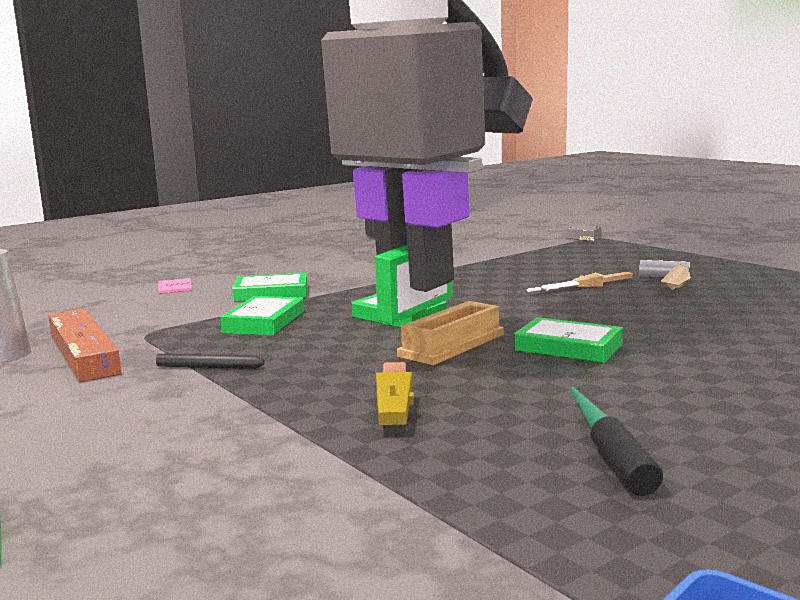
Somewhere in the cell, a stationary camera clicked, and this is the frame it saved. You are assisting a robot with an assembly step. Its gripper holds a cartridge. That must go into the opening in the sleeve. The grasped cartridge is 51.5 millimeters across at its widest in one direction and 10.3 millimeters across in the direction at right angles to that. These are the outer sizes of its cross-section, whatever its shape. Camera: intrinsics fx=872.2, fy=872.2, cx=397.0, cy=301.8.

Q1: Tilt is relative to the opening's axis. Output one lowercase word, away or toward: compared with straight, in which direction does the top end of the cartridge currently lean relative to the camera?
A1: toward

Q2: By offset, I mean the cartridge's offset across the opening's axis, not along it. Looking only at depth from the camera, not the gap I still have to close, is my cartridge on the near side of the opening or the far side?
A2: It's on the near side.

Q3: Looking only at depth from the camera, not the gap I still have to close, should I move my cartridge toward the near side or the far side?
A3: Toward the far side.

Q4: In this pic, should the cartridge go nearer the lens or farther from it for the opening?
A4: Farther

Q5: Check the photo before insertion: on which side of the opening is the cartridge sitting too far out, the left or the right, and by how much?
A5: The left, 20 mm
